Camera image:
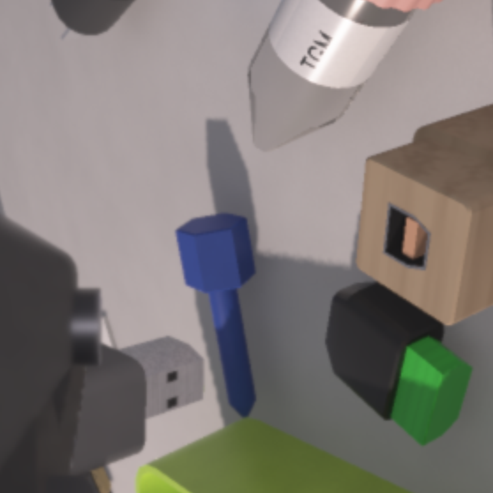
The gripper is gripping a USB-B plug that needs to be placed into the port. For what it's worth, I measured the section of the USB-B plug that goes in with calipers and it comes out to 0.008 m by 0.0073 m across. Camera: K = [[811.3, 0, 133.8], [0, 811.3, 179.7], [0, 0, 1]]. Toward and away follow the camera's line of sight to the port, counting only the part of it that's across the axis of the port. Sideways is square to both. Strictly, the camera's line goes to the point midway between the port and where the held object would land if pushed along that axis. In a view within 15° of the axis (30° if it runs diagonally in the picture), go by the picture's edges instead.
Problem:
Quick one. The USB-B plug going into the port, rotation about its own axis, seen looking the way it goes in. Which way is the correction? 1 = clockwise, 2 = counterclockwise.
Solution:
1

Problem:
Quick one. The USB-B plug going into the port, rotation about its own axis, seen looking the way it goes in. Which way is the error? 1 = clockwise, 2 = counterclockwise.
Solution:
2

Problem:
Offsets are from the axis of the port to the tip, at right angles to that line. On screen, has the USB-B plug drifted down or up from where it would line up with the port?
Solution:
Down

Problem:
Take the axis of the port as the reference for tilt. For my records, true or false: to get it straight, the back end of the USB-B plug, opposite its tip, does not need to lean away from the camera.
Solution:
False

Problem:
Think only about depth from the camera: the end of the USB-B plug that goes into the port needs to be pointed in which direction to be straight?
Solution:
Toward the camera

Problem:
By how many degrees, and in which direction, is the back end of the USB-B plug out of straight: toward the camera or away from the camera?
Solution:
14°, toward the camera

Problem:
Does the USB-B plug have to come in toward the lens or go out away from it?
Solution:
in

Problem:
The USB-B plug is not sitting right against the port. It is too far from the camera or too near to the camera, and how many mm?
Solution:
Too far from the camera, by 4.5 mm.

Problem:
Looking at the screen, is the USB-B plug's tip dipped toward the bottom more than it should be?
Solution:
Yes

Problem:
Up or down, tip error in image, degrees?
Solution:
Down 5°
